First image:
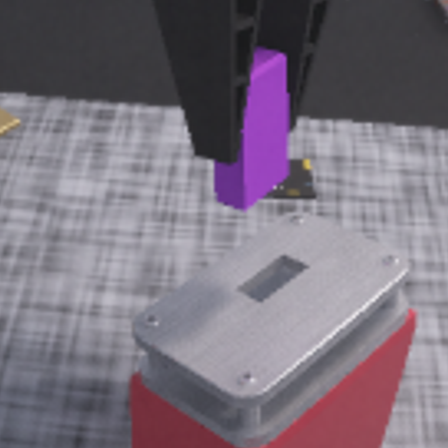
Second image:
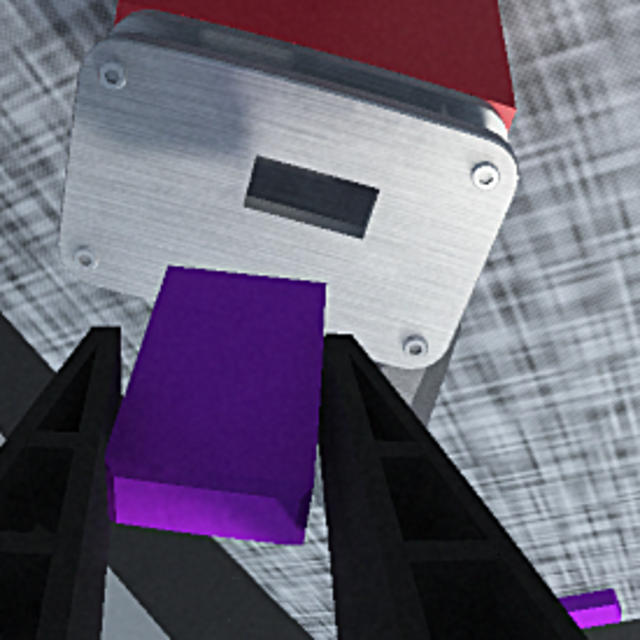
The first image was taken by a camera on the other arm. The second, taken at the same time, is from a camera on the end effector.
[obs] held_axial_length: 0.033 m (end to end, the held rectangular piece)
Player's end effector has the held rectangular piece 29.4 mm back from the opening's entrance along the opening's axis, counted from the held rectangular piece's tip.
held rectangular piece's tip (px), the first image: (252, 192)
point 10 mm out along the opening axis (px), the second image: (304, 229)
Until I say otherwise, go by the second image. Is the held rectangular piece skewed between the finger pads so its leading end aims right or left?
right
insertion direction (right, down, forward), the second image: [0.15, -0.57, 0.81]
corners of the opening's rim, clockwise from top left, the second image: (255, 154), (380, 189), (363, 239), (242, 206)
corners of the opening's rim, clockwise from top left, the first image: (235, 289), (283, 253), (309, 266), (260, 303)
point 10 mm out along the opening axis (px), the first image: (270, 246)
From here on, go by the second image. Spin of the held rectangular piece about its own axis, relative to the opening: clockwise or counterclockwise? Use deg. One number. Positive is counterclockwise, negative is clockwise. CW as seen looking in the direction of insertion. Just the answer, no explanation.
+9
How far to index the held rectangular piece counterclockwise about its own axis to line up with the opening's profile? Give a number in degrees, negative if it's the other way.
-9
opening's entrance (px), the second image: (310, 197)
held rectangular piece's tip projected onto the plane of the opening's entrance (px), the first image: (259, 289)
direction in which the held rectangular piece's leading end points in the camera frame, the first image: [0.03, 0.90, 0.44]
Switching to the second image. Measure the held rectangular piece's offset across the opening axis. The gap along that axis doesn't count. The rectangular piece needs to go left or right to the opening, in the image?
Right
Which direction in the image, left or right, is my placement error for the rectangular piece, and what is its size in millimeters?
Left, 5.5 mm
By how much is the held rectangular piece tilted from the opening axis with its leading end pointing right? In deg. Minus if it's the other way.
-2
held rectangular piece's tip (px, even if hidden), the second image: (245, 298)
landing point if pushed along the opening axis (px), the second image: (273, 190)
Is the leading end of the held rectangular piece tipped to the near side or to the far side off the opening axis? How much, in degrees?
1° to the near side
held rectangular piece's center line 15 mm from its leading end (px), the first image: (251, 136)
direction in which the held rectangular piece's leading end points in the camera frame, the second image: [0.12, -0.59, 0.80]
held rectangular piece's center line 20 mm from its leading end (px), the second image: (223, 411)
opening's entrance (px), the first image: (272, 277)
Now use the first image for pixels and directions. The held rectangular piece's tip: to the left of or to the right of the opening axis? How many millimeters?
3.5 mm left
